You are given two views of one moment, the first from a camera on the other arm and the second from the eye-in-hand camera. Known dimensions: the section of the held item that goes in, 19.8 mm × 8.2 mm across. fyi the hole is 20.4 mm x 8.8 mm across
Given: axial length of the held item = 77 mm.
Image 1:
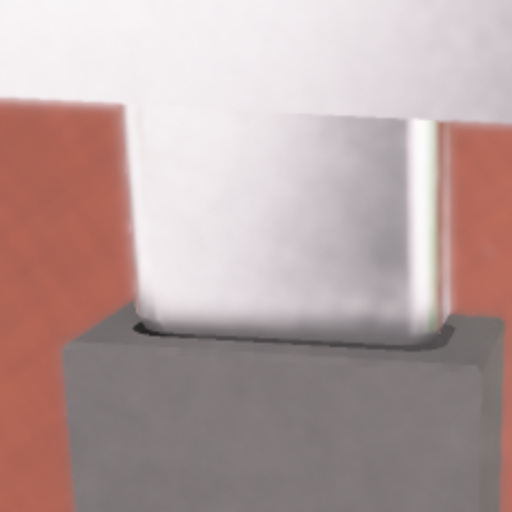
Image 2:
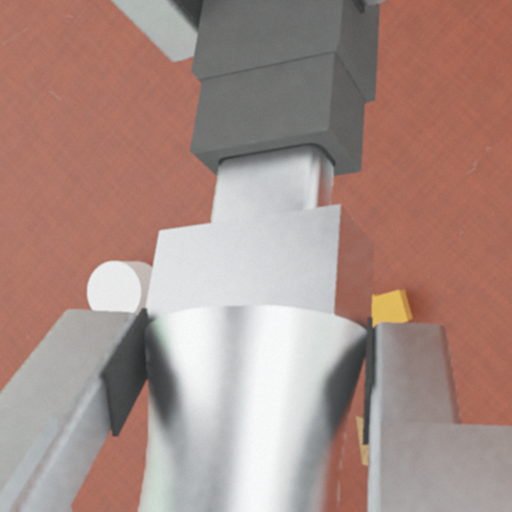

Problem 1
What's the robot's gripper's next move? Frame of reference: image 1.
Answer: It's lined up and straight, so guide it straight in.

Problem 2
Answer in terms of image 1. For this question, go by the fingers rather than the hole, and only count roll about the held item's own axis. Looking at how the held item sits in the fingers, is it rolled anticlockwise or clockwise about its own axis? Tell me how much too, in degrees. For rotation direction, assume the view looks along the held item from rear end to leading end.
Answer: 22° anticlockwise
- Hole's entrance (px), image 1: [297, 328]
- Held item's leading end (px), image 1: [297, 324]
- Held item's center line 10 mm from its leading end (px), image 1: [291, 170]
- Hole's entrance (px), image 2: [276, 163]
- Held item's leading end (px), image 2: [276, 164]
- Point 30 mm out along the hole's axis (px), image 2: [258, 326]
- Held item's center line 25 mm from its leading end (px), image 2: [262, 297]
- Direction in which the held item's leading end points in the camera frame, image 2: [0.02, -0.90, 0.43]
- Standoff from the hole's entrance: 0.2 mm
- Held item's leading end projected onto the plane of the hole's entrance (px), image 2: [276, 163]
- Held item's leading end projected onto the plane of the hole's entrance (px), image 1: [297, 328]

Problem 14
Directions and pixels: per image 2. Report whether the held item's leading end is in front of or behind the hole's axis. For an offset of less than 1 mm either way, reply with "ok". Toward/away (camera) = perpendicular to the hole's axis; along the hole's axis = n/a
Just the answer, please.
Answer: ok

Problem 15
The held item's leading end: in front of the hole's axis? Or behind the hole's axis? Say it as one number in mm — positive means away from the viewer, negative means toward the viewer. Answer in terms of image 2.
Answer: -0.1

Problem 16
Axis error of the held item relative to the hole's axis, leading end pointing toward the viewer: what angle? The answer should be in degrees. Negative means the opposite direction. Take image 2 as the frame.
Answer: -1

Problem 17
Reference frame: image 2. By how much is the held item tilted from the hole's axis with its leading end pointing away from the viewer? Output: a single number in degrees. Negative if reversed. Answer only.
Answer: 1
